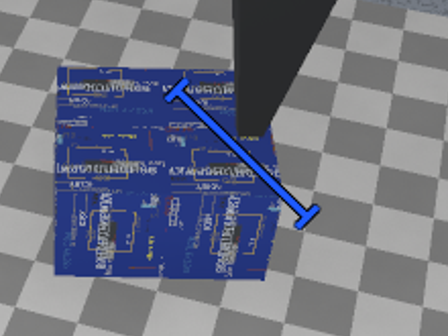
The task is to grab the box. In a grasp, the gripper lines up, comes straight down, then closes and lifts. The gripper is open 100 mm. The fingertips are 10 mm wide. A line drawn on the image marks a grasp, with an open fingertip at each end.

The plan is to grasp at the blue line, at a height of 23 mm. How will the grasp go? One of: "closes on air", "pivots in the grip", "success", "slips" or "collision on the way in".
slips
